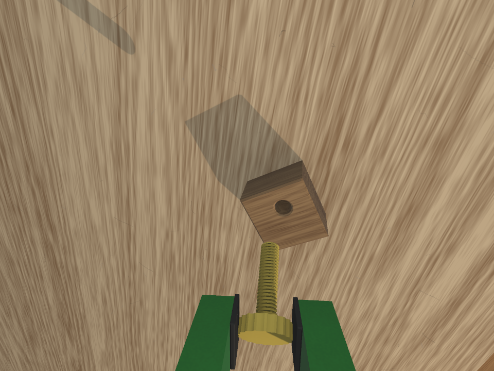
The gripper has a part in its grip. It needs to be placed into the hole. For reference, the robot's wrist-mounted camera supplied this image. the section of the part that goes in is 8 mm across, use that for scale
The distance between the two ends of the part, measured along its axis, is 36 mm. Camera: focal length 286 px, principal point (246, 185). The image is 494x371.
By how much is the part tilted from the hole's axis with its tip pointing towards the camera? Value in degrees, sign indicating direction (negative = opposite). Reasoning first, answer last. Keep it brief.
If it were straight, the part would be seen about 39° from end-on
It's seen about 61° from end-on
Its tail end leans 61 - 39 = 22° farther from the camera, so its tip points closer to the camera
Answer: +22
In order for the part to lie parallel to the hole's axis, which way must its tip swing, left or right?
Right
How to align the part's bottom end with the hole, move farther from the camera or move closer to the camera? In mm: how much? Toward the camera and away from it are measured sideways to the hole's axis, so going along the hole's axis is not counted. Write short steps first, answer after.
Tip at (270, 246), hole at (283, 208)
Gap along the axis ≈ 27.4 mm
Pushed straight in, it lands at (275, 212)
Its miss has a component of 5.2 px farther from the camera
Scale that way ≈ 1.68 px/mm
Offset = 5.2 / 1.68 = 3.1 mm
Answer: 3.1 mm closer
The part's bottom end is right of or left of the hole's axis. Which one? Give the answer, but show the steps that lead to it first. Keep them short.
Tip at (270, 246), hole at (283, 208)
Gap along the axis ≈ 27.4 mm
Pushed straight in, it lands at (275, 212)
Its miss has a component of 6.7 px left
Scale that way ≈ 1.98 px/mm
Offset = 6.7 / 1.98 = 3.4 mm
Answer: Left
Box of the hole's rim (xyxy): [274, 200, 291, 215]
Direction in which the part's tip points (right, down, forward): [0.11, -0.76, 0.64]
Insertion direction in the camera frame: [0.17, -0.45, 0.88]
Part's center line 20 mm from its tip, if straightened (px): (264, 280)
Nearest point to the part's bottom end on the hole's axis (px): (279, 241)
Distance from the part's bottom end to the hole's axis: 4.6 mm
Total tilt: 23°
